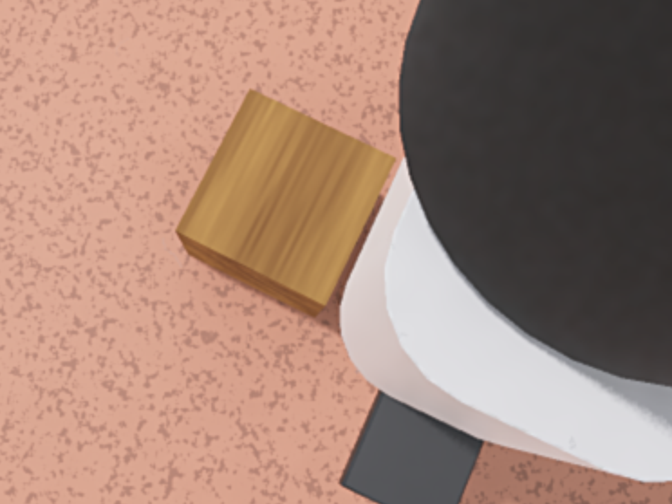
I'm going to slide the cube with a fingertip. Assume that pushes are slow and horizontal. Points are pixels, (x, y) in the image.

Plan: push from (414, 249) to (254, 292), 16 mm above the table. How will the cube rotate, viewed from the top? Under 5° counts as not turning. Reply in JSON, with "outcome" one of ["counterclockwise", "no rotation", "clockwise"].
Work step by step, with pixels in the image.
In the image, it goes mostly left.
The center of mass is at (284, 209). Projected to the push's height, it's at (283, 213).
The push's line passes below the center of mass.
Pushing left, below the center of mass, turns it clockwise.
Answer: {"outcome": "clockwise"}
